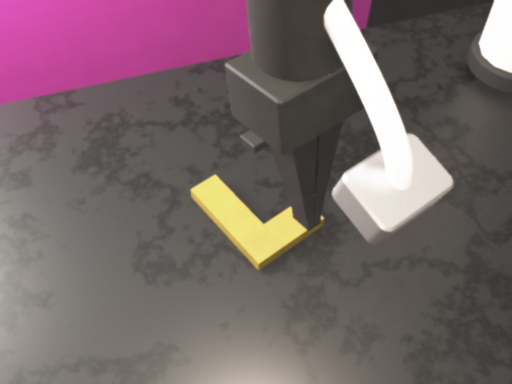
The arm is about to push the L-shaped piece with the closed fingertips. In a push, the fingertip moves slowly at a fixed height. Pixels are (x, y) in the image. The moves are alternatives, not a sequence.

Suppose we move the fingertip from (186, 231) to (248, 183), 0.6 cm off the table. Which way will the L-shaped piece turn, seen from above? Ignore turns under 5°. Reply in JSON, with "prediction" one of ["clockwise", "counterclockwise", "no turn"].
{"prediction": "clockwise"}

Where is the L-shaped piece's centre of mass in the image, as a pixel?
(254, 221)

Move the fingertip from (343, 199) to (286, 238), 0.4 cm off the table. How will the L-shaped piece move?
It slides, and turns clockwise by about 20° (seen from above).

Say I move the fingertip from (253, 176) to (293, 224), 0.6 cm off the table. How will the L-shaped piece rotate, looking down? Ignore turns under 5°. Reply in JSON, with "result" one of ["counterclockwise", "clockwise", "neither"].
{"result": "clockwise"}

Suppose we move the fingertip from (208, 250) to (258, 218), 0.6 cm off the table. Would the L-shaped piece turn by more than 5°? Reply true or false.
false

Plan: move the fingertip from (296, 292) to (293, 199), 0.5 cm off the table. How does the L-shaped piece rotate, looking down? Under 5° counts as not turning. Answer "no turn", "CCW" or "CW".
CCW

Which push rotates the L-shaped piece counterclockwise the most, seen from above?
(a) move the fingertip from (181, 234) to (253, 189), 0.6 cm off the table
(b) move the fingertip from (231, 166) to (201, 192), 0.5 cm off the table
(b)

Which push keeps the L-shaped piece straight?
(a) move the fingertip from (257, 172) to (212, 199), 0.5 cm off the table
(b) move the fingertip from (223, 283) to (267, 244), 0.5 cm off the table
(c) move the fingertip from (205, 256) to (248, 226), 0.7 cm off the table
(c)
